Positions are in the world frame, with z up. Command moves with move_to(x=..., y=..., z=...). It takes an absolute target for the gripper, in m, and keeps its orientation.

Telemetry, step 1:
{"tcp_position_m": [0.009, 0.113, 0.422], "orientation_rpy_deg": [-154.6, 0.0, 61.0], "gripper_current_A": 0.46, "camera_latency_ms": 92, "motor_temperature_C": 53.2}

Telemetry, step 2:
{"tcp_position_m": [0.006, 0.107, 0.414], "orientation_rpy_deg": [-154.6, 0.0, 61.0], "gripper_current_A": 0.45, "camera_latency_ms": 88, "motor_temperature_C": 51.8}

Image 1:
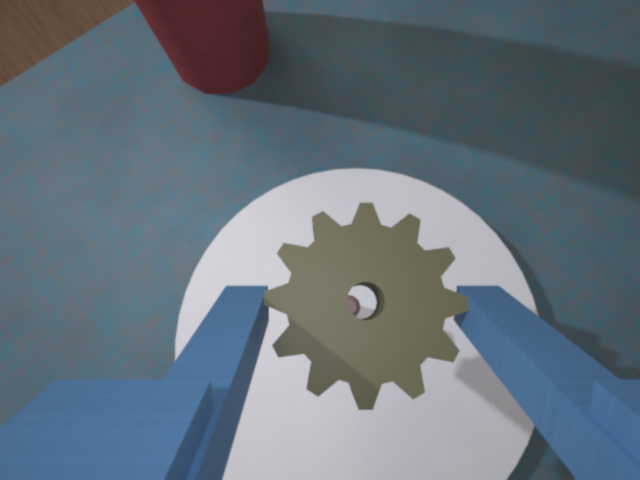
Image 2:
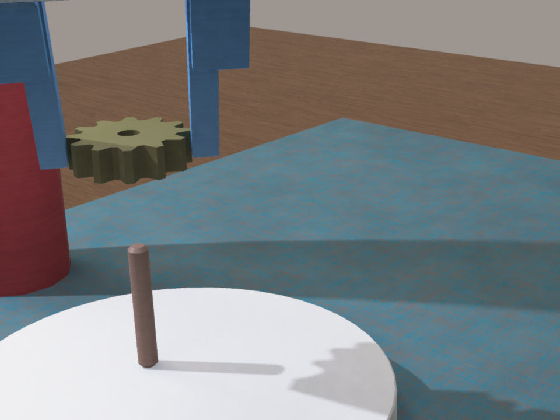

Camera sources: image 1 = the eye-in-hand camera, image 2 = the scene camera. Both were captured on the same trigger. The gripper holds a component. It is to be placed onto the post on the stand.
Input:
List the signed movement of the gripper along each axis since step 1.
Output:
[-0.003, -0.006, -0.008]
